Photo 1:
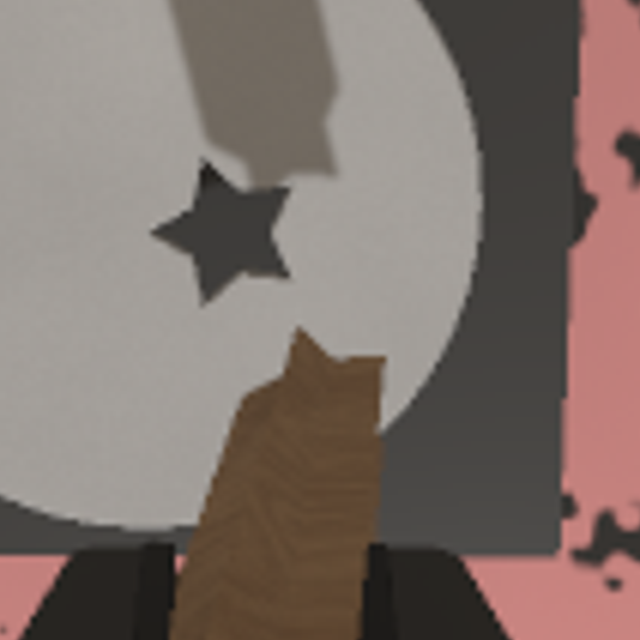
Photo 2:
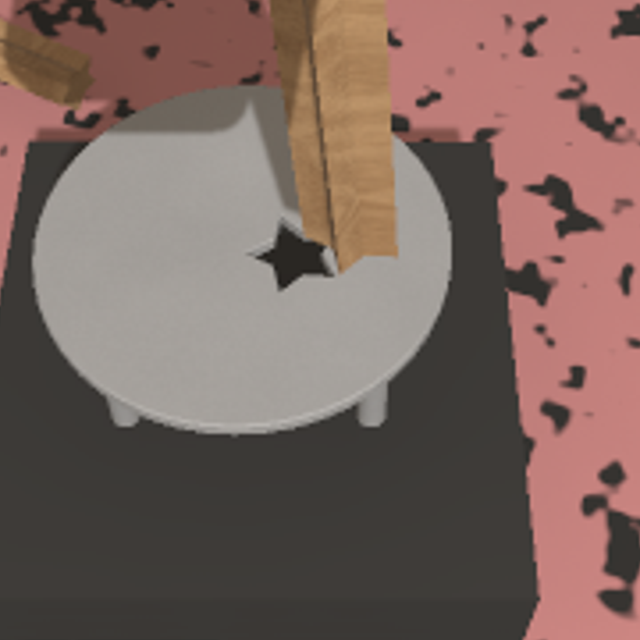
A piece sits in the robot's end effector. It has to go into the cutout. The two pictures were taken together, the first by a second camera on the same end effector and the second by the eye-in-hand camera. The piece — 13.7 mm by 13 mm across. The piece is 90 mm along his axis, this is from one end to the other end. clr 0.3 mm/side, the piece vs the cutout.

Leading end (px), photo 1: (320, 398)
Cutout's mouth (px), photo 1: (227, 232)
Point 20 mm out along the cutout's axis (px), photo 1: (223, 271)
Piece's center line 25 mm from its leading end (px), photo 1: (303, 479)
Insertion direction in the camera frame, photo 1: [0.01, -0.22, 0.97]
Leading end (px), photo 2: (355, 234)
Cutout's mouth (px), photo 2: (295, 252)
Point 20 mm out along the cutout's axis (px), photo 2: (293, 173)
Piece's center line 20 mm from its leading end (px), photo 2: (346, 142)
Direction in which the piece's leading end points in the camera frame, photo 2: [0.08, 0.59, 0.80]
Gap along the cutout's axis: 21 mm
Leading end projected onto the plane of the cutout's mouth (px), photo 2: (352, 313)
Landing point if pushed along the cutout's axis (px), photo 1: (315, 346)
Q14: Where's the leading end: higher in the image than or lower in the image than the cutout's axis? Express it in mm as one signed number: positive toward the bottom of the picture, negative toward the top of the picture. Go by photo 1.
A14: 12
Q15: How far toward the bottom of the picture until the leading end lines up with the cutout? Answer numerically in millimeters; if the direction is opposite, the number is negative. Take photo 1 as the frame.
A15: -12
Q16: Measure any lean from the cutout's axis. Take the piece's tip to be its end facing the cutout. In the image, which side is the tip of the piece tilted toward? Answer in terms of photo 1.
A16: Right
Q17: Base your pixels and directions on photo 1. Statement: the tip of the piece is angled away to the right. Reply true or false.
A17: true
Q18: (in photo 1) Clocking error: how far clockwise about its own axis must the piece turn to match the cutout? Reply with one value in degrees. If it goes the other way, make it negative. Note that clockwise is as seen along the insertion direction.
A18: 0
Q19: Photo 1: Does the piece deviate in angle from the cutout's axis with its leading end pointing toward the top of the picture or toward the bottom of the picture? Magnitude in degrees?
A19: 0°
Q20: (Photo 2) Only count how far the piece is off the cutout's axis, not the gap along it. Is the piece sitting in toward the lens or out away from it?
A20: in
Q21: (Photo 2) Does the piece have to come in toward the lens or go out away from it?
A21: out
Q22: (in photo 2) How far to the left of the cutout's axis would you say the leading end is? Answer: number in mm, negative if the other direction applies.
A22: -9
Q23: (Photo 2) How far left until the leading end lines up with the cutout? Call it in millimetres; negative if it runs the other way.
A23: 9
